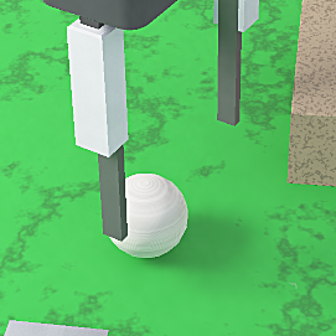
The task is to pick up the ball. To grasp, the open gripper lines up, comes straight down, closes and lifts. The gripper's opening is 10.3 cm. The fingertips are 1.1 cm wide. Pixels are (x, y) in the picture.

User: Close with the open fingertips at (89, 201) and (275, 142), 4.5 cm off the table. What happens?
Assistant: The fingers miss it, and close on air.
